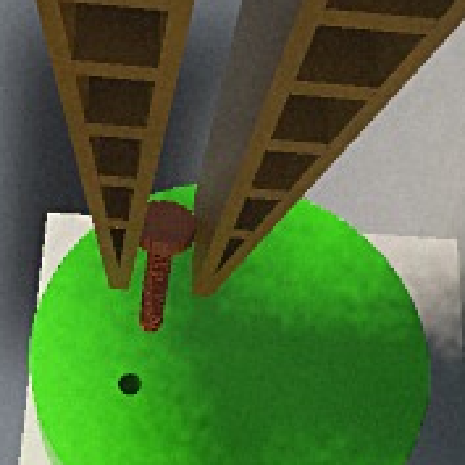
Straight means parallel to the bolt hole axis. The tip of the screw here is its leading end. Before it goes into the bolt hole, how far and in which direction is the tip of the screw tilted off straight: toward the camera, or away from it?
17.6° toward the camera
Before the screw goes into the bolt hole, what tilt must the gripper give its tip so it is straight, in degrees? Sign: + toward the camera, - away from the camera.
-17.6°
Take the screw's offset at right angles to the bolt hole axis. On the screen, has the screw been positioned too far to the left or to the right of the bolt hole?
It has been positioned too far to the right.
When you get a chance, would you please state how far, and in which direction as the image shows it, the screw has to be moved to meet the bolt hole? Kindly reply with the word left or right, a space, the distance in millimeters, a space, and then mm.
left 2.8 mm
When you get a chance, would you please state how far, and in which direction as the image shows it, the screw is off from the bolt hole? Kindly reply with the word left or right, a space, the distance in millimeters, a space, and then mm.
right 2.8 mm
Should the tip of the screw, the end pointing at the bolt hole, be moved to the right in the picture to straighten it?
Yes
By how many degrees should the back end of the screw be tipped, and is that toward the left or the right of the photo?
2.3°, toward the left.
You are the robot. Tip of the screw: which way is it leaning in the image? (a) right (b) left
b
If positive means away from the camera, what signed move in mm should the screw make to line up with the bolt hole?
-2.9 mm
